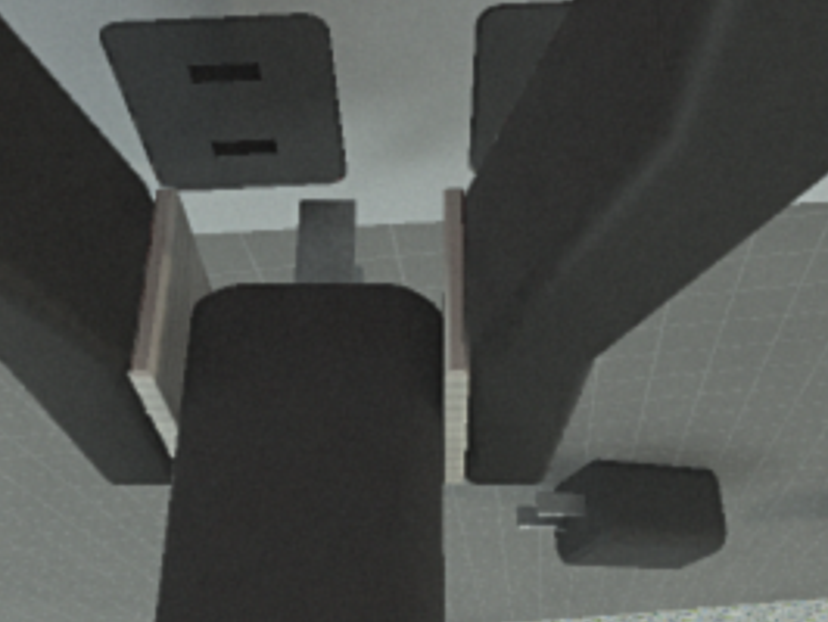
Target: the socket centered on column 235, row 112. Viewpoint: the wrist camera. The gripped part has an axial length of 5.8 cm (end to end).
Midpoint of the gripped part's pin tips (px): (333, 235)
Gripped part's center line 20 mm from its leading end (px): (325, 385)
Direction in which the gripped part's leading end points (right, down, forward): [0.00, -0.90, 0.44]
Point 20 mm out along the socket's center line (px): (233, 267)
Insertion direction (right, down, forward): [-0.06, -0.92, 0.38]
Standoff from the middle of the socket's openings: 10.1 mm
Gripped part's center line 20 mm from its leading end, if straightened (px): (338, 390)
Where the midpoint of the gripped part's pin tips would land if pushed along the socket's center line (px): (331, 164)
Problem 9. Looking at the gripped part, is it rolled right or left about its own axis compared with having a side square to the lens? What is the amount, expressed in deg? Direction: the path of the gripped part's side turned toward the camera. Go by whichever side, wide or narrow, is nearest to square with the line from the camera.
6.7 deg left
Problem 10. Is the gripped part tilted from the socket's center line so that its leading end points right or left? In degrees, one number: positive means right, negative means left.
+4.0
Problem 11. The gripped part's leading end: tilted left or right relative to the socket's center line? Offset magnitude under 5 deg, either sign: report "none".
none
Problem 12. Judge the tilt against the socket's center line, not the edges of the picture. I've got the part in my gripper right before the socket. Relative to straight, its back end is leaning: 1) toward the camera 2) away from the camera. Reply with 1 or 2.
1
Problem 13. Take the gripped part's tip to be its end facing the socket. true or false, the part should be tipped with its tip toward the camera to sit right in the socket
true
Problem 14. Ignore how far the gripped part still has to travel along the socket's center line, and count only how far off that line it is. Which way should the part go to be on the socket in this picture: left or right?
left
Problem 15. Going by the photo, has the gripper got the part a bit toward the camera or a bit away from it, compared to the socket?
A bit away from the camera, 9.0 mm.
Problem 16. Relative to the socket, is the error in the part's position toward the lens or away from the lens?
Away from the lens
